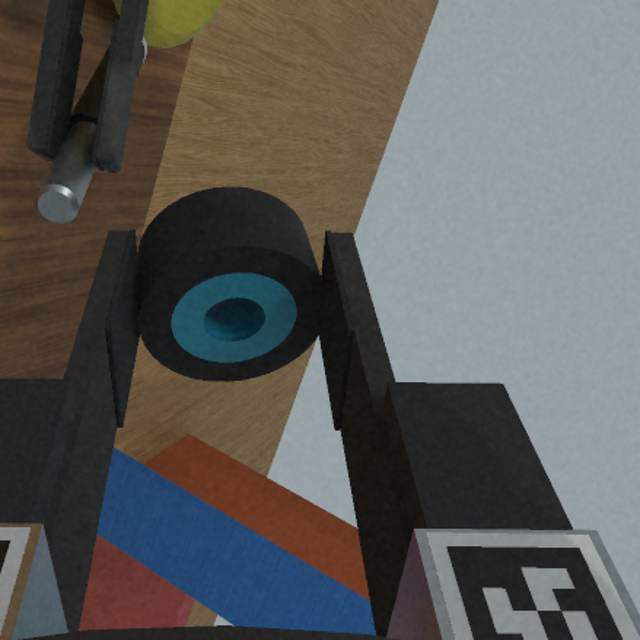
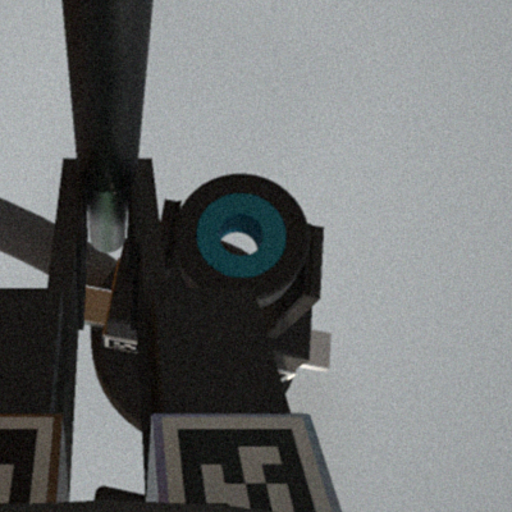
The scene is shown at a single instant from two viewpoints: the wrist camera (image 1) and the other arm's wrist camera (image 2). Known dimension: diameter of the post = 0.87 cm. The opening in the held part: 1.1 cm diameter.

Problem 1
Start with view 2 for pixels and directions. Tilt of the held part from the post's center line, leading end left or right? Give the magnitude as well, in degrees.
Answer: Left, 7°
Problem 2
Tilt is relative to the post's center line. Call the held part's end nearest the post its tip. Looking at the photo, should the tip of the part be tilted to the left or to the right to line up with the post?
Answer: To the right.
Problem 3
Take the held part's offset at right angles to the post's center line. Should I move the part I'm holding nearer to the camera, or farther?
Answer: I should move it nearer.
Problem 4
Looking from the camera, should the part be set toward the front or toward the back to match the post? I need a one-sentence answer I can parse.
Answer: It should be set toward the front.
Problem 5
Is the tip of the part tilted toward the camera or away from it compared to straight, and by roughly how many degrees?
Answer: Toward the camera, 9°
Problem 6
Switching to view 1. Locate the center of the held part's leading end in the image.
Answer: [222, 256]
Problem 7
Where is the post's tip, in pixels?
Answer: [55, 206]
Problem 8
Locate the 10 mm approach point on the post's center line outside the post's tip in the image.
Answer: [43, 232]
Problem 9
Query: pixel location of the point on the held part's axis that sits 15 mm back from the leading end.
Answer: [232, 310]
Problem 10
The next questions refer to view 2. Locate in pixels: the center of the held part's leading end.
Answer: [240, 234]
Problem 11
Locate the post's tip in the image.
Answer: [107, 237]
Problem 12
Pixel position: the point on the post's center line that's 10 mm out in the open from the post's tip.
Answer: [107, 252]
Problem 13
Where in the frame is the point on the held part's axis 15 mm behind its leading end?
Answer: [237, 249]
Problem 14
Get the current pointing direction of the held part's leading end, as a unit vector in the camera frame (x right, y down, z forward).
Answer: [-0.15, -0.30, -0.94]
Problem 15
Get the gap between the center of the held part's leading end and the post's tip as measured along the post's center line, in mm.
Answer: 3.3 mm
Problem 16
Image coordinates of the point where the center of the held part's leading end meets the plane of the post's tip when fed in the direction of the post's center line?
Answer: [243, 229]
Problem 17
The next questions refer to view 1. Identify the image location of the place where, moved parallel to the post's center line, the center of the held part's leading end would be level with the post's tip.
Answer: [223, 247]
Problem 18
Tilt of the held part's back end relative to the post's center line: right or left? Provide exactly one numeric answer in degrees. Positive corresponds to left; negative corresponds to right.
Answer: -9
